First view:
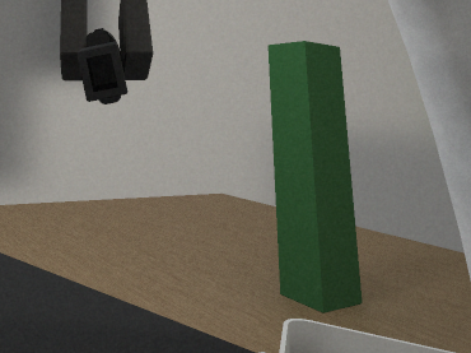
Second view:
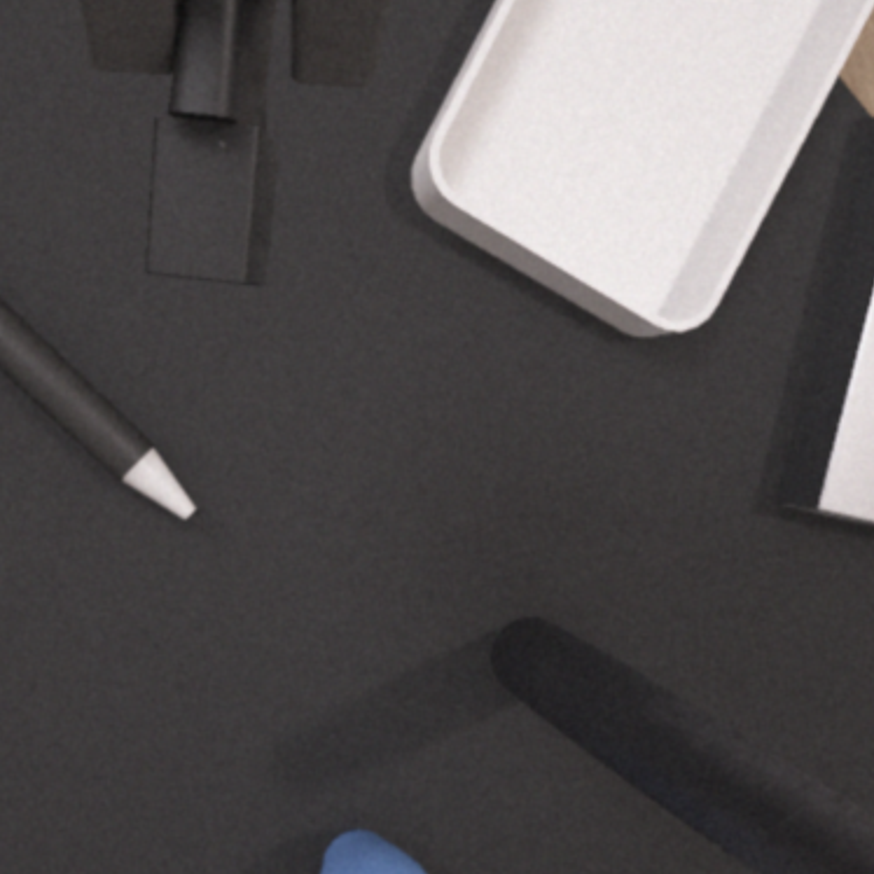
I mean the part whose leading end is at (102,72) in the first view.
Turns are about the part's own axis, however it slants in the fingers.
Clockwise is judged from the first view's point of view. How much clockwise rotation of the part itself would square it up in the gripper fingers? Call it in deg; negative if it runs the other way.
+12

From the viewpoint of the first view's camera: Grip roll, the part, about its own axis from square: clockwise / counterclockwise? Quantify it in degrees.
12° counterclockwise
